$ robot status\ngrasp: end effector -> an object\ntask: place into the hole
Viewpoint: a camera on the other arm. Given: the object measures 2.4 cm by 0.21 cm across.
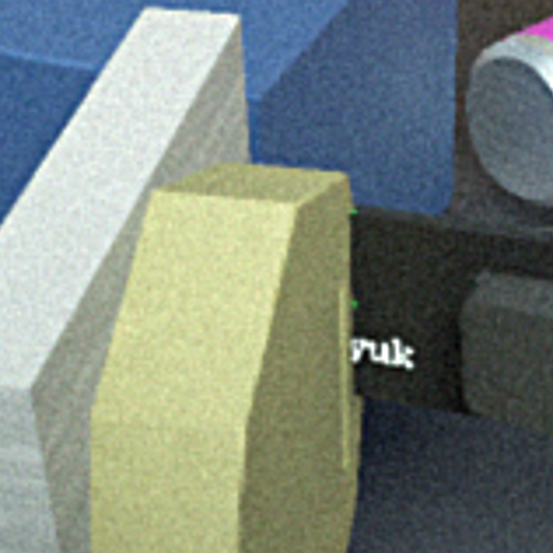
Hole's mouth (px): (344,379)
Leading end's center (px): (353,302)
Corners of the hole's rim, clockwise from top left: (344,279), (348,456), (343,472), (338,294)
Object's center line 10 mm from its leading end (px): (438,316)
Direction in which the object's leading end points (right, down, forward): [-0.96, -0.19, 0.22]
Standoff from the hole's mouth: 0.3 mm
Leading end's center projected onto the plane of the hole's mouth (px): (350,302)
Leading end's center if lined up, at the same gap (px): (346,379)
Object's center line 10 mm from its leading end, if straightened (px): (440,311)
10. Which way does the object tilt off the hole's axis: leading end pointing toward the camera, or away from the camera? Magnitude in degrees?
5° away
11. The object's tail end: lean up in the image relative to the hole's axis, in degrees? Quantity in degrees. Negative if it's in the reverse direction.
-3
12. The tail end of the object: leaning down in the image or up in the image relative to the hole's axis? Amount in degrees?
3° down
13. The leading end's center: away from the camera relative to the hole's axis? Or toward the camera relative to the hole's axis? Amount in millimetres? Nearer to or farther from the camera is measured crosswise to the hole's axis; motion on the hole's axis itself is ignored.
Can't tell exactly from this view: somewhere between 5.0 mm toward and 5.0 mm away. I'd look again from closer, or from another side.
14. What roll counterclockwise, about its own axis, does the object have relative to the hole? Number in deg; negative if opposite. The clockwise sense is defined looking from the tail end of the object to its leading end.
-1
